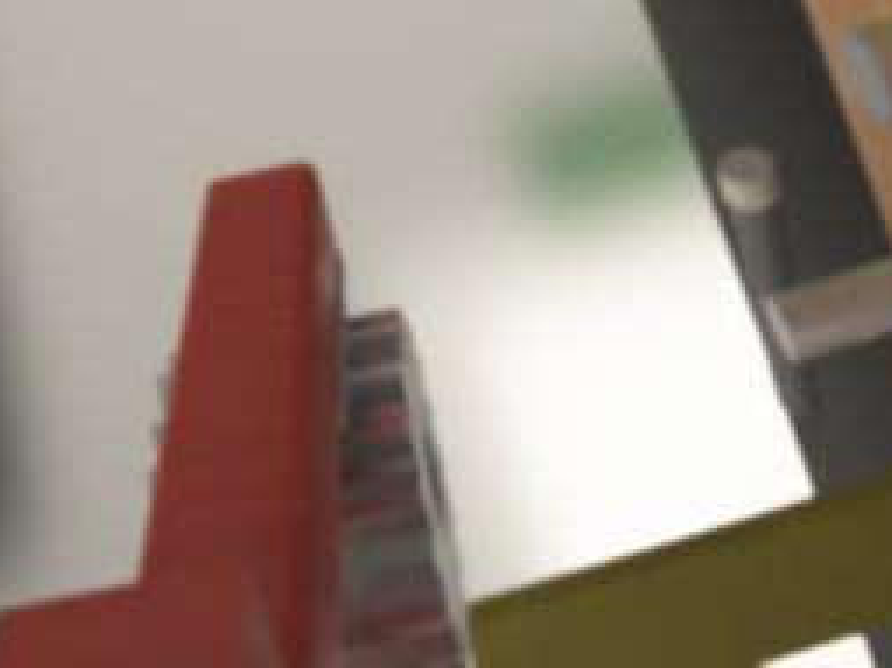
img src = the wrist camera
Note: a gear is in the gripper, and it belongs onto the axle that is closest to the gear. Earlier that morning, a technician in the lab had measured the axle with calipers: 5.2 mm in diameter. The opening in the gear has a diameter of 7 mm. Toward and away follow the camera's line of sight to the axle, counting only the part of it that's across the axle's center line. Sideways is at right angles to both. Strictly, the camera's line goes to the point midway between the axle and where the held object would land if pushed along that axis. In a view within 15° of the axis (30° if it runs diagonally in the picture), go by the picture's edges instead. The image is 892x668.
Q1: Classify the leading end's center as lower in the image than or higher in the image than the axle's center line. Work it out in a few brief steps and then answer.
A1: Leading end at [433, 474], axle at [779, 328]
Gap along the axis ≈ 31.2 mm
Pushed straight on, it lands at [801, 359]
Its miss has a component of 36.1 px down in the image
Scale that way ≈ 13.9 px/mm
Offset = 36.1 / 13.9 = 2.6 mm
So: Lower
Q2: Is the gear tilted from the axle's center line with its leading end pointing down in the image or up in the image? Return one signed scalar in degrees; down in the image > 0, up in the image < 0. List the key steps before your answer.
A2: Leading end at [433, 474]
10 mm back along its center line: [313, 498]
If it were straight, that would be at [315, 510]
The difference has a component of 12.7 px up in the image
At about 14.12 px/mm, that's 12.7 / 14.12 = 0.9 mm
Its rear end leans asin(0.9 / 10) = 5° that way, so its leading end points down in the image
So: 5
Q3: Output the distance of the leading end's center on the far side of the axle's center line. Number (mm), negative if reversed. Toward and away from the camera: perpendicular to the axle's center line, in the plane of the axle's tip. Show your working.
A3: Leading end at [433, 474], axle at [779, 328]
Gap along the axis ≈ 31.2 mm
Pushed straight on, it lands at [801, 359]
Its miss has a component of 7.4 px towards the camera
Scale that way ≈ 2.6 px/mm
Offset = 7.4 / 2.6 = 2.8 mm
So: -2.8
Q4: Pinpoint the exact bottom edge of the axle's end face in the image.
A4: [793, 361]
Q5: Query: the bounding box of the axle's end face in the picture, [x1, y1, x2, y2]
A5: [764, 296, 795, 361]
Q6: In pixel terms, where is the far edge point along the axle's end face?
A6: [773, 330]
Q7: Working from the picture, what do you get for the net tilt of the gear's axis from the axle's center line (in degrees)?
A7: 5°
